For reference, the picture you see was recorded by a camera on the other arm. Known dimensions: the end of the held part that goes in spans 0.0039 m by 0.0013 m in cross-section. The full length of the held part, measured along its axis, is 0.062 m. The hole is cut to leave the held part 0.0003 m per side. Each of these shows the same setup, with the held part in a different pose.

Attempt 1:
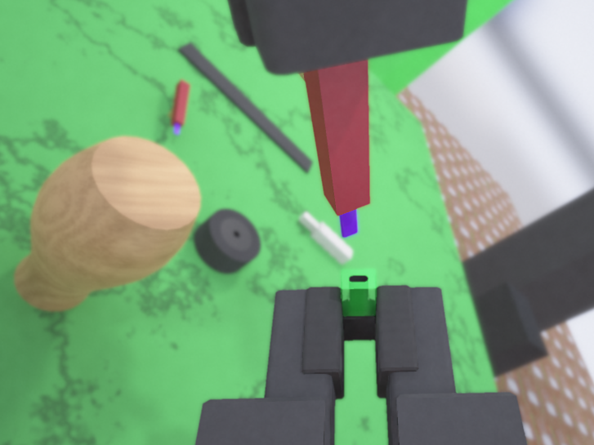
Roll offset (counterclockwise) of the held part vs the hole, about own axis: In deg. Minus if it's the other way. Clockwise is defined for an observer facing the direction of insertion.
25
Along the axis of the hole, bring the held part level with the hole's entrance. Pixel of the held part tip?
(351, 268)

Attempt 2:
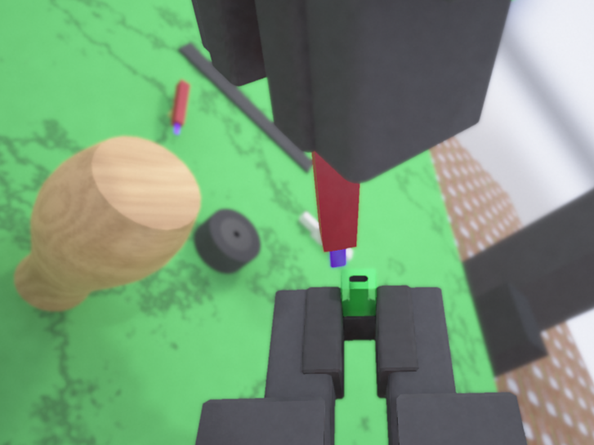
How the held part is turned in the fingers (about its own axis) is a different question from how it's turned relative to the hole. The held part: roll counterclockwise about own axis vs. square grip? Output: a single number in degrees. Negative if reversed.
-26
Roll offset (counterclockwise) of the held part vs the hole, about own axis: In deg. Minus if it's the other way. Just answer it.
11
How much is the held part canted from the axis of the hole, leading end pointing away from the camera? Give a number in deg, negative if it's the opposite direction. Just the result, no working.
3
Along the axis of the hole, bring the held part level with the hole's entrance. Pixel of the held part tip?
(338, 267)

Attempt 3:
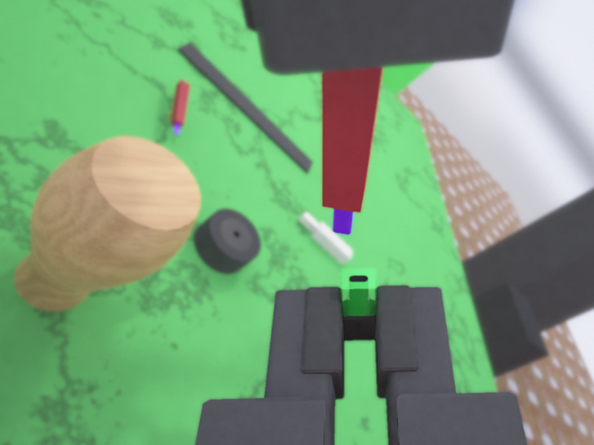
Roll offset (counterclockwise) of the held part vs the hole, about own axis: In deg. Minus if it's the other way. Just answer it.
-9
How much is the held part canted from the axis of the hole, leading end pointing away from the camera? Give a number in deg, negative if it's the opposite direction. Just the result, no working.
3
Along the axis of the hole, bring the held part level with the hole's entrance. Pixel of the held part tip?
(344, 279)

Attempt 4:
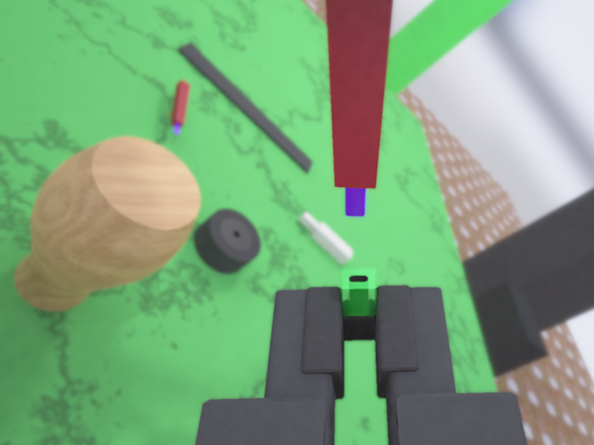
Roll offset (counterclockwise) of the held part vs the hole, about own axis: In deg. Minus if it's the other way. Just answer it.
-3
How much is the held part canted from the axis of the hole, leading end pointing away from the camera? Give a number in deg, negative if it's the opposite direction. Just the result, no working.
2
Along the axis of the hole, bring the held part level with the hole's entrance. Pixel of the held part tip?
(356, 282)

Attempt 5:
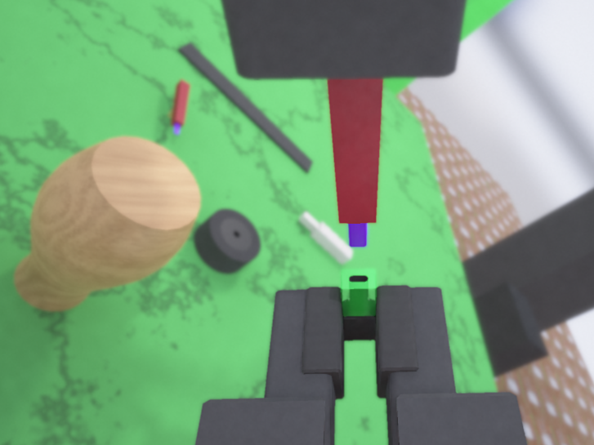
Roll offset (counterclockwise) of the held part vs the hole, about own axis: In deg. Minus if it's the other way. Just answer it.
0
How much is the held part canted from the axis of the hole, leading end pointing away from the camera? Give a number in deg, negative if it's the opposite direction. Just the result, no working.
0
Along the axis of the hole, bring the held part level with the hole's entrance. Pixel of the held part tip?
(358, 278)

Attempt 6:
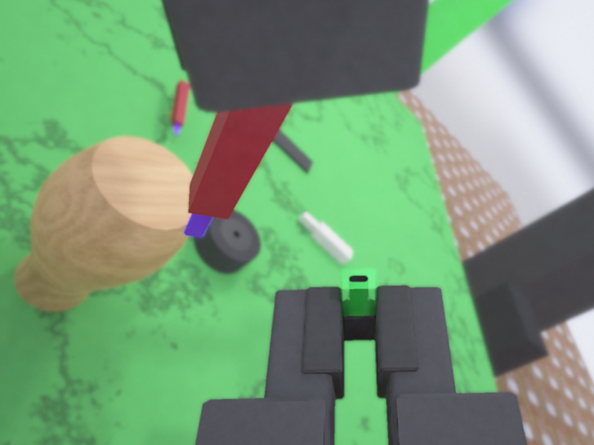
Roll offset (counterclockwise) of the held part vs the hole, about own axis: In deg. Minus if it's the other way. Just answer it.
13
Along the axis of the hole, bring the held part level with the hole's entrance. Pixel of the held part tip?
(214, 284)
